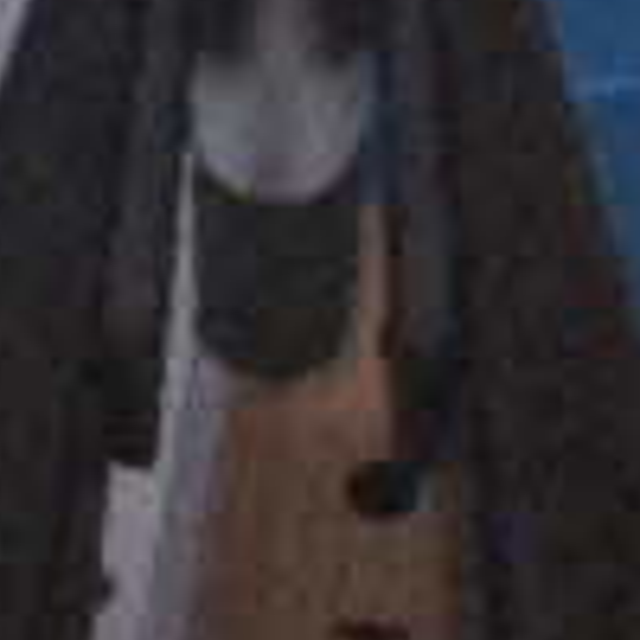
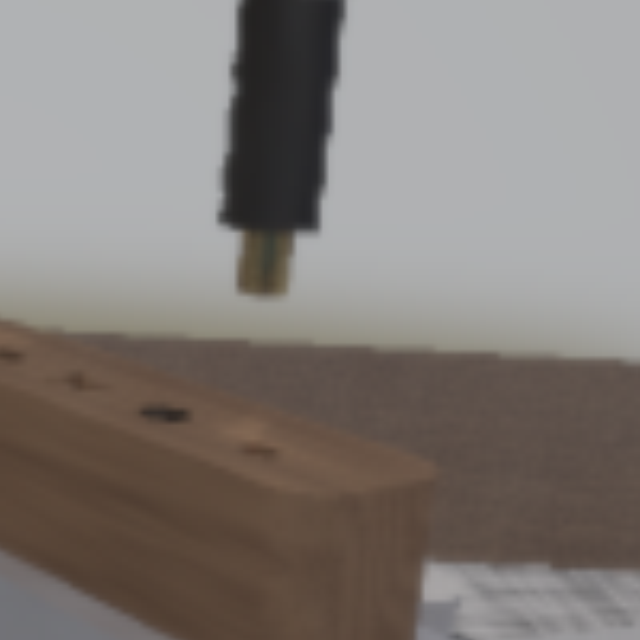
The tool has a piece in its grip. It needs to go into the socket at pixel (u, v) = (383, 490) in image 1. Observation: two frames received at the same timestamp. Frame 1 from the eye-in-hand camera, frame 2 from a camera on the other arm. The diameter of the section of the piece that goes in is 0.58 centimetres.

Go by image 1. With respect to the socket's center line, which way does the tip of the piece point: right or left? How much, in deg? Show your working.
Tip at (270, 365)
30 mm back along its center line: (280, 128)
If it were straight, that would be at (274, 127)
The difference has a component of 5.7 px right
At about 16.25 px/mm, that's 5.7 / 16.25 = 0.4 mm
Its tail end leans asin(0.4 / 30) = 1° that way, so its tip points left
=> Left, 1 deg

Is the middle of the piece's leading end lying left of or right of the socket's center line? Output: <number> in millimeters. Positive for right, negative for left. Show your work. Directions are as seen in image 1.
Tip at (270, 365), socket at (383, 490)
Gap along the axis ≈ 13.9 mm
Pushed straight in, it lands at (268, 446)
Its miss has a component of 117.9 px left
Scale that way ≈ 12.62 px/mm
Offset = 117.9 / 12.62 = 9.3 mm
=> -9.3

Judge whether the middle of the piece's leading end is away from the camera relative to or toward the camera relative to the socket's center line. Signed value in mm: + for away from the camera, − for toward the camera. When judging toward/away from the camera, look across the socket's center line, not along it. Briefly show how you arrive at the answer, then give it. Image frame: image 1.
Image 1: tip at (270, 365), socket at (383, 490)
Image 2: tip at (261, 292), socket at (165, 413)
Let g be the gap along the axis, d the offset away from image 1's camera, and s the offset to the right in image 1
s ≈ -9.3 mm
In image 1 it looks 8.8 mm out along the axis: 0.44 g + 0.89 d + 0.07 s = 8.8
In image 2 it looks 14.4 mm out along the axis: 0.97 g - 0.18 d - 0.17 s = 14.4
Solving: g = 13.9 mm, d = 3.7 mm
=> 3.7
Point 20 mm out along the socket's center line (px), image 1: (400, 373)
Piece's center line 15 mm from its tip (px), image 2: (275, 156)
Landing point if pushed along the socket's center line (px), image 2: (248, 413)
